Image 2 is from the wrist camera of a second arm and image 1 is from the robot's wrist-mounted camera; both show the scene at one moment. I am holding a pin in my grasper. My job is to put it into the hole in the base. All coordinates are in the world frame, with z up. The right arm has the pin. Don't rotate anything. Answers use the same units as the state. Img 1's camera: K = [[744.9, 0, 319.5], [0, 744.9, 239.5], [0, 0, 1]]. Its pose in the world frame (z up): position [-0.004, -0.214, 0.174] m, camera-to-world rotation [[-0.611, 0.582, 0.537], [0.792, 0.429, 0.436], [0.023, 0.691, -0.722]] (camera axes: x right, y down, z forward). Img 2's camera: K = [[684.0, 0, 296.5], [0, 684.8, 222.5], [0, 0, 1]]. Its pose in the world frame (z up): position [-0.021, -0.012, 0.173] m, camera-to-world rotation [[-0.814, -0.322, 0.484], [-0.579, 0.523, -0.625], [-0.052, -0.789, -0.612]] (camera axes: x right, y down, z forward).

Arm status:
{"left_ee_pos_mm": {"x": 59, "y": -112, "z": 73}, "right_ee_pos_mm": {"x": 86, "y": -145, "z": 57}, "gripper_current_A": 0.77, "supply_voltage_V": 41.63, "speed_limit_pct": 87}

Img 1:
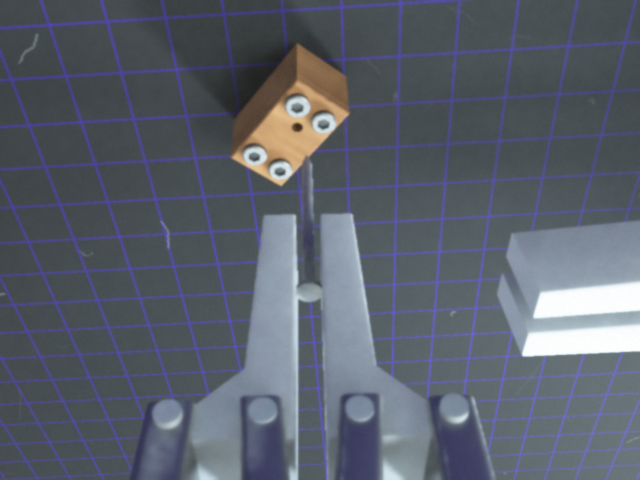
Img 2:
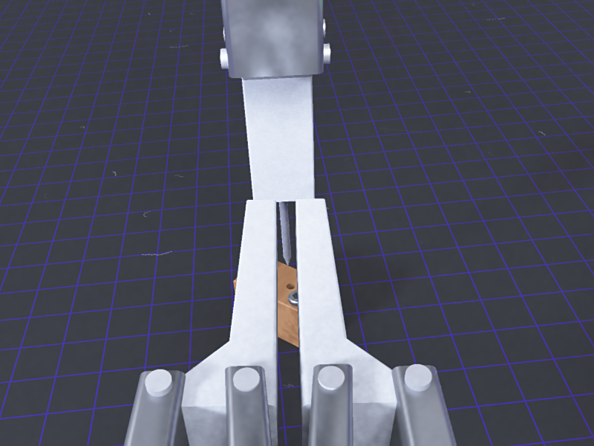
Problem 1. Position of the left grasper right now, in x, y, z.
{"x": 59, "y": -112, "z": 73}
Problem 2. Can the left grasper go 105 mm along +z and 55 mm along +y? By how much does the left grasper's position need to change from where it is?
{"x": 0, "y": 55, "z": 105}
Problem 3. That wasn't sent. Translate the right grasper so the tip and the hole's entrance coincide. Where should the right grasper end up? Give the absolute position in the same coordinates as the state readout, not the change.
{"x": 87, "y": -147, "z": 45}
